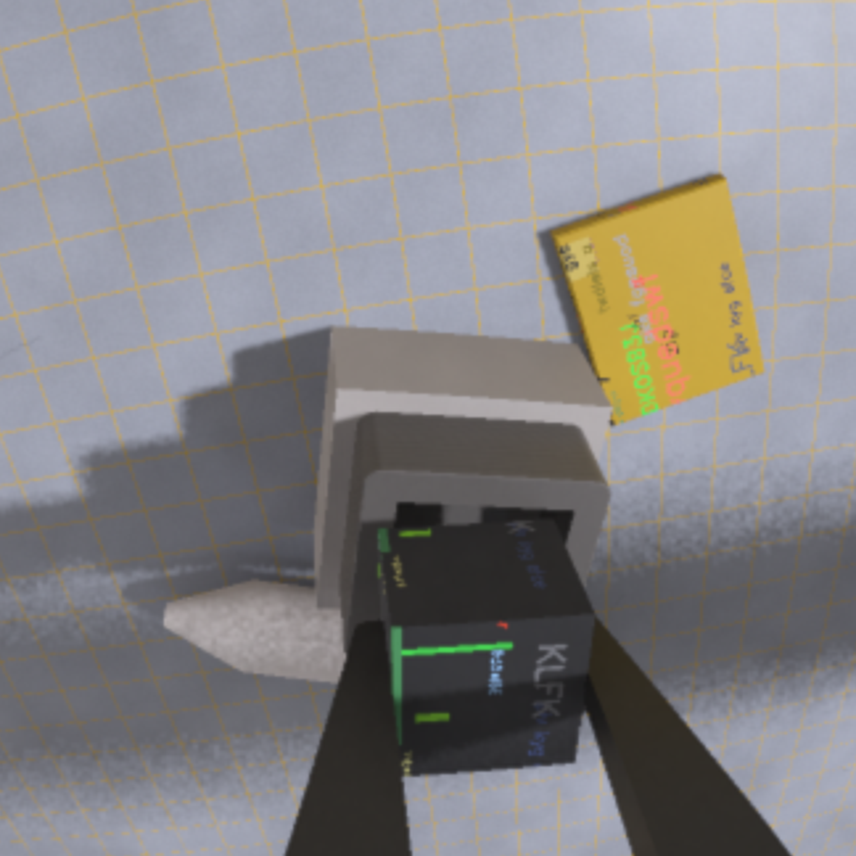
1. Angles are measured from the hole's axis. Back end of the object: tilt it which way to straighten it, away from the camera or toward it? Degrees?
Away from the camera, 7°
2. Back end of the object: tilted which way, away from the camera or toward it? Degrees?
Toward the camera, 7°
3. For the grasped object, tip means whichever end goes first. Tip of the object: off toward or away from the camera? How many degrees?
Away, 7°
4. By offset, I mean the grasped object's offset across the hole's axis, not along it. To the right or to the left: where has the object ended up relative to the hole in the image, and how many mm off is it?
To the left, 2.5 mm
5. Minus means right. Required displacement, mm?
-2.5 mm
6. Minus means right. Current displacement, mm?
2.5 mm
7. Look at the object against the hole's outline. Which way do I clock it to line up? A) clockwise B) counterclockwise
A
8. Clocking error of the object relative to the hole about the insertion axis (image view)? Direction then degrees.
CCW 7 deg
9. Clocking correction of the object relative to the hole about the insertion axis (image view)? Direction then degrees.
CW 7 deg
